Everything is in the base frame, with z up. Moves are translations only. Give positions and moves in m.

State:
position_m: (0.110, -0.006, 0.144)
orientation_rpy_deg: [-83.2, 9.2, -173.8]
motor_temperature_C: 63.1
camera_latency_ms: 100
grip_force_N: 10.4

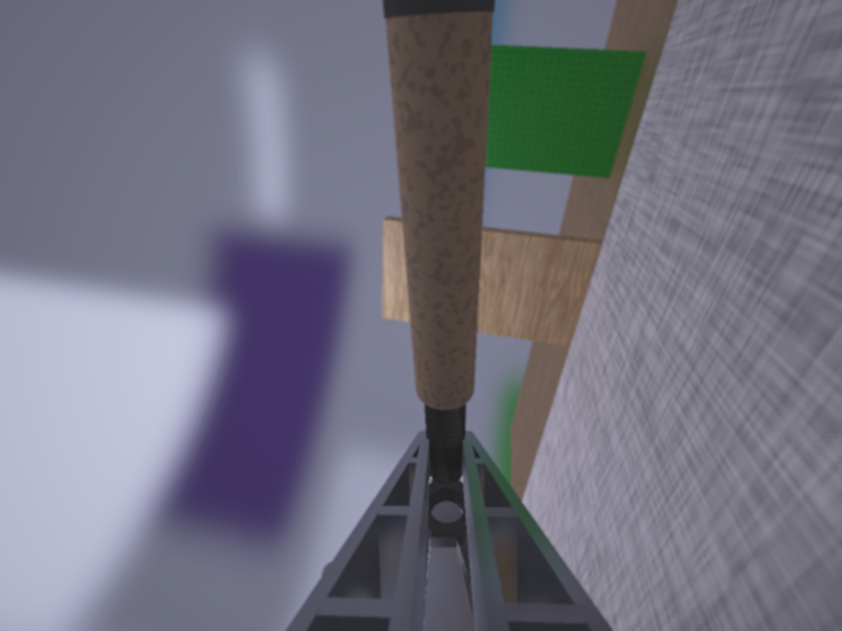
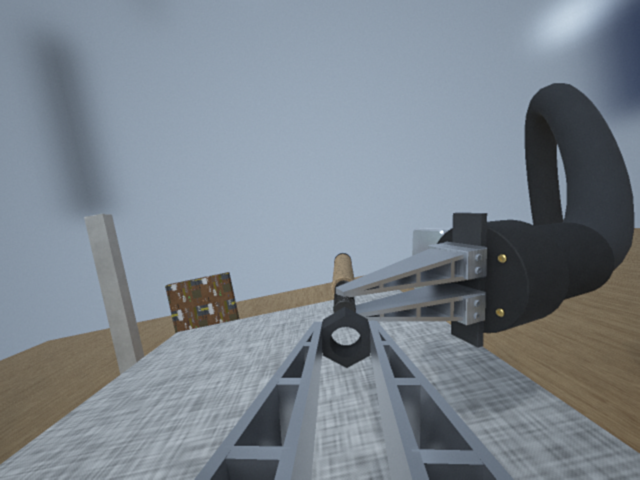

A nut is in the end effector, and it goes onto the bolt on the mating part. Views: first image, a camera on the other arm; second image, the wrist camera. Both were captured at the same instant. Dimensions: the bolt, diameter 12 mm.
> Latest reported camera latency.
100 ms
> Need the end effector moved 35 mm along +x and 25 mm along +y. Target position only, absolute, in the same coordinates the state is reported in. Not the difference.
(0.145, 0.019, 0.144)
